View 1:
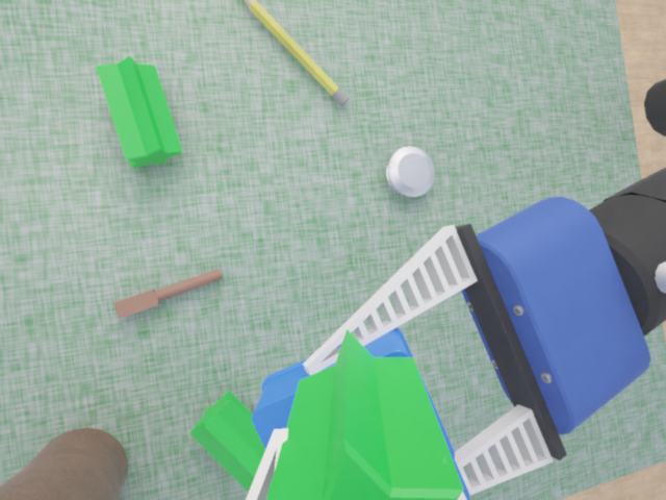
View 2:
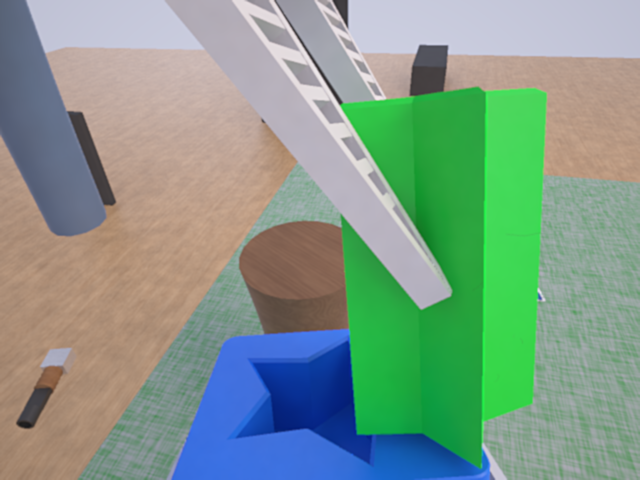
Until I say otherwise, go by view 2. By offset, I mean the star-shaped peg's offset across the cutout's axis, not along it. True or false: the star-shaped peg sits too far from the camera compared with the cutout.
False

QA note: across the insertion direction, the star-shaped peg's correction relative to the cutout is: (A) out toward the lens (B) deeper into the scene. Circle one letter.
B

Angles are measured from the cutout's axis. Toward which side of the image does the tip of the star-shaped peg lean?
Right

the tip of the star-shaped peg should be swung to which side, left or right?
left

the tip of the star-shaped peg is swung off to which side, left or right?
right

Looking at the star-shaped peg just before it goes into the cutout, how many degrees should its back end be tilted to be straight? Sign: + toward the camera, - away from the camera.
+2°

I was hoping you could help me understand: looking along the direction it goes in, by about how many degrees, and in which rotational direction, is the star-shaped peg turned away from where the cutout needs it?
11° clockwise

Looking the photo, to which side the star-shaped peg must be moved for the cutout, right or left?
Left
